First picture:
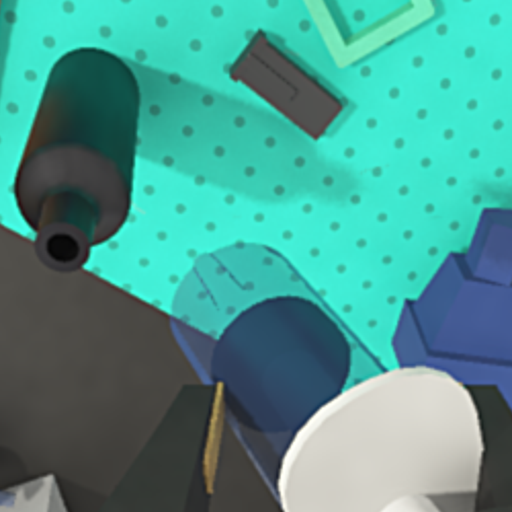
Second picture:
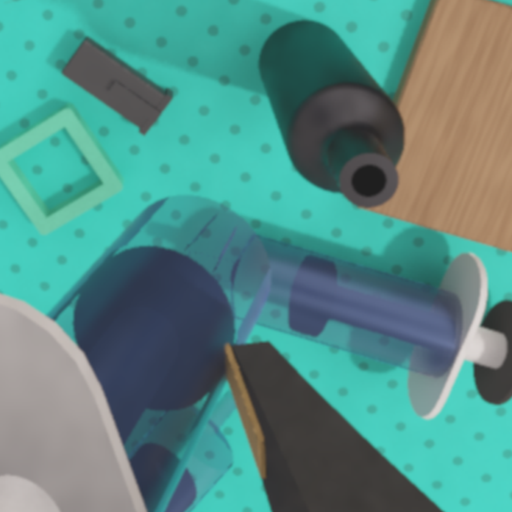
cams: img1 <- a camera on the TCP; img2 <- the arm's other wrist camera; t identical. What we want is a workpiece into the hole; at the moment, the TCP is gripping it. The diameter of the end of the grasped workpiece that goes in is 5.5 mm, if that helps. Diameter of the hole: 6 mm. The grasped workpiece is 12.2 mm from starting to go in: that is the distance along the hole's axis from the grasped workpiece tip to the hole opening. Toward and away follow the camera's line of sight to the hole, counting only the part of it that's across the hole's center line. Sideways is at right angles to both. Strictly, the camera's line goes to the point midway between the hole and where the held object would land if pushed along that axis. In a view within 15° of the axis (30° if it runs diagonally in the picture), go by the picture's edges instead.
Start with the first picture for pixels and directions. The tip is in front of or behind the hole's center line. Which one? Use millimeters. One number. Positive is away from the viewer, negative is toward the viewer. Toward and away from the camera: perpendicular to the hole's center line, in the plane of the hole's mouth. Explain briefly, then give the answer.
The first picture: tip at (204, 263), hole at (62, 248)
The second picture: tip at (223, 225), hole at (368, 180)
Let g be the gap along the axis, d the offset away from the first picture's camera, and s the offset to the right in the first picture
s ≈ 25.0 mm
In the first picture it looks -3.1 mm out along the axis: 0.47 g + 0.88 d - 0.13 s = -3.1
In the second picture it looks -3.8 mm out along the axis: 0.4 g - 0.74 d - 0.54 s = -3.8
Solving: g = 12.4 mm, d = -6.4 mm
Answer: -6.4
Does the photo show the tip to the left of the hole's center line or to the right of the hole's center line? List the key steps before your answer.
Tip at (204, 263), hole at (62, 248)
Gap along the axis ≈ 12.2 mm
Pushed straight in, it lands at (203, 232)
Its miss has a component of 138.9 px to the right
Scale that way ≈ 5.55 px/mm
Offset = 138.9 / 5.55 = 25.0 mm
Answer: Right
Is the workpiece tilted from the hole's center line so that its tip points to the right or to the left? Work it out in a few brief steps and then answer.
Tip at (204, 263)
50 mm back along its center line: (327, 425)
If it were straight, that would be at (214, 440)
The difference has a component of 112.3 px to the right
At about 7.26 px/mm, that's 112.3 / 7.26 = 15.5 mm
Its tail end leans asin(15.5 / 50) = 18° that way, so its tip points to the left
Answer: Left
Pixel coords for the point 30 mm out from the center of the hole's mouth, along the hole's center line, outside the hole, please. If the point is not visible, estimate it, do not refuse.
(45, 335)
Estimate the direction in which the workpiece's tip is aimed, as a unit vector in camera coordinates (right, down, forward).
[-0.44, -0.56, 0.70]
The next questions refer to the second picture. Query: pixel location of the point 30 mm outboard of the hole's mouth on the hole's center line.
(412, 258)
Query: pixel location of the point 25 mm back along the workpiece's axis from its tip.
(175, 295)
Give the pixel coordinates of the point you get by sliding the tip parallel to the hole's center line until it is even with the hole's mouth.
(219, 197)
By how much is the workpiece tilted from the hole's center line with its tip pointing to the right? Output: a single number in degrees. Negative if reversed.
17
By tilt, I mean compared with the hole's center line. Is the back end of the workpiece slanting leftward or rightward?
It slants leftward.
